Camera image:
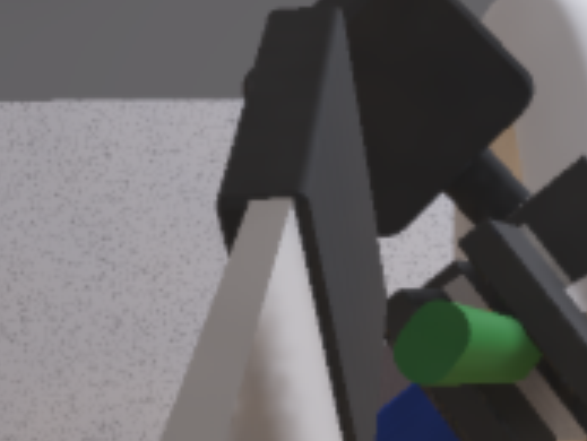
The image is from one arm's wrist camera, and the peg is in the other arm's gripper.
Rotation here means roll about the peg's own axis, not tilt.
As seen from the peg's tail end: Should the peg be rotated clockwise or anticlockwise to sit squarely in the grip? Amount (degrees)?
15 degrees anticlockwise
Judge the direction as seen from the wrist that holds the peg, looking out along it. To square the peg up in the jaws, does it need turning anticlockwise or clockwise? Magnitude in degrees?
15 degrees anticlockwise
